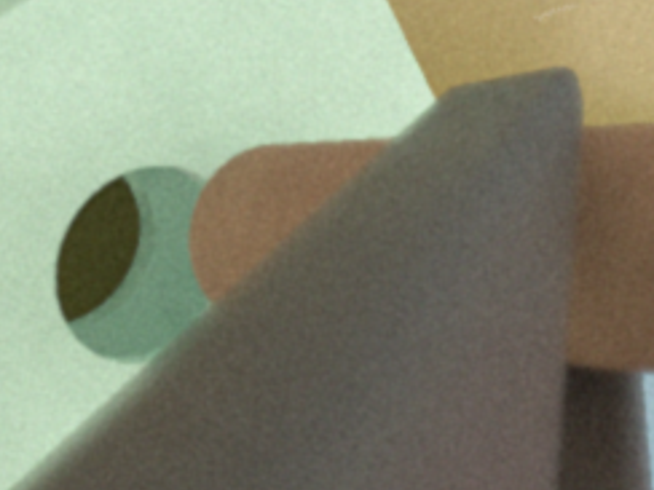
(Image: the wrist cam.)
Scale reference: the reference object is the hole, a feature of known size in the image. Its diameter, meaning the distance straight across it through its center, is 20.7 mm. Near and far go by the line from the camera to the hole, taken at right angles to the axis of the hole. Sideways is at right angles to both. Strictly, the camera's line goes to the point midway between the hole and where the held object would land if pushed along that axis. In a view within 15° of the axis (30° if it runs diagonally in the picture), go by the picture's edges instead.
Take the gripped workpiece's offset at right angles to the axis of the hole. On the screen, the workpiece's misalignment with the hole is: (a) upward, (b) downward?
(a) upward

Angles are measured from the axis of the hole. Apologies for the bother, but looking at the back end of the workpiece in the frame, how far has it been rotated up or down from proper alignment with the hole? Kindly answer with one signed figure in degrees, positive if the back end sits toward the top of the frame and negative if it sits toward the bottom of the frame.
+5°

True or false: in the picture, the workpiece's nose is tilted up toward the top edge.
False

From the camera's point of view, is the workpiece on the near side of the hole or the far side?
The far side.
